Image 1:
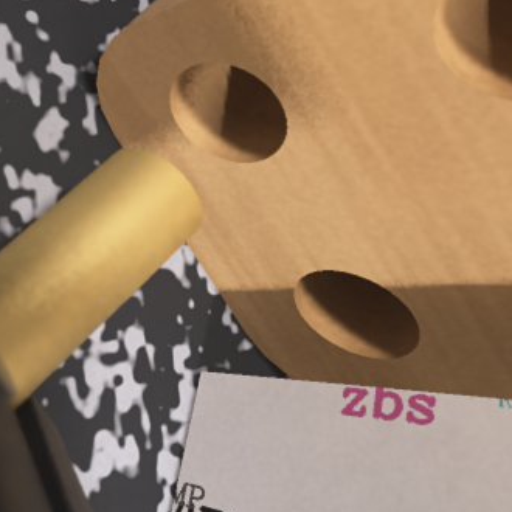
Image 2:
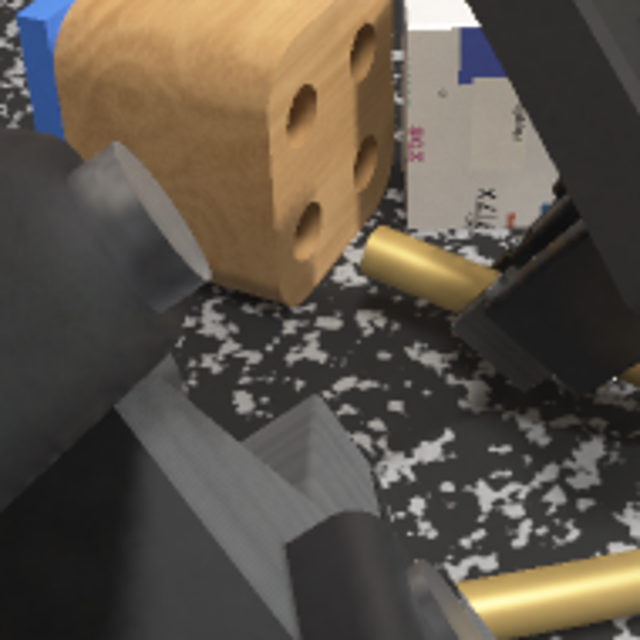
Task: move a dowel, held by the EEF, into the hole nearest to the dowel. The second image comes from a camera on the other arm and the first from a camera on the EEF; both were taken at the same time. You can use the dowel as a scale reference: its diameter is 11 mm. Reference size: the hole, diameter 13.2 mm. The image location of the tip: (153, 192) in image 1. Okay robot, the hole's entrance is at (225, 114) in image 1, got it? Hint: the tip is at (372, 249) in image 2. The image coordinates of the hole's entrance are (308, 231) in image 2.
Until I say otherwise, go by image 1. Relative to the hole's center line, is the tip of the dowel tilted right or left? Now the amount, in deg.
5.2° right

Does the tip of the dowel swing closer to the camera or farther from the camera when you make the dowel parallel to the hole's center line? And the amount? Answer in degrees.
4.9° farther

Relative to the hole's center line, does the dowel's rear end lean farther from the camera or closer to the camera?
farther
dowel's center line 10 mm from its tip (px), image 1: (88, 251)
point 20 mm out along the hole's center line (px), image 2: (395, 255)
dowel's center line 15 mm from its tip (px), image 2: (438, 276)
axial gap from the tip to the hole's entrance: 15.1 mm
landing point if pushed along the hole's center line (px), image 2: (307, 232)
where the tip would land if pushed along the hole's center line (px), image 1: (224, 112)

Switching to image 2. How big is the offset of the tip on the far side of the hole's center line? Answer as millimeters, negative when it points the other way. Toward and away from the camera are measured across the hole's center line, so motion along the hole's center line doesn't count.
-0.2

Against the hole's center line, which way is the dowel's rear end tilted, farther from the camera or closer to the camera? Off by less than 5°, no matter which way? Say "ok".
ok

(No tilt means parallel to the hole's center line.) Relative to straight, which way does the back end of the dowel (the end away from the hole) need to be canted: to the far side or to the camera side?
Camera side
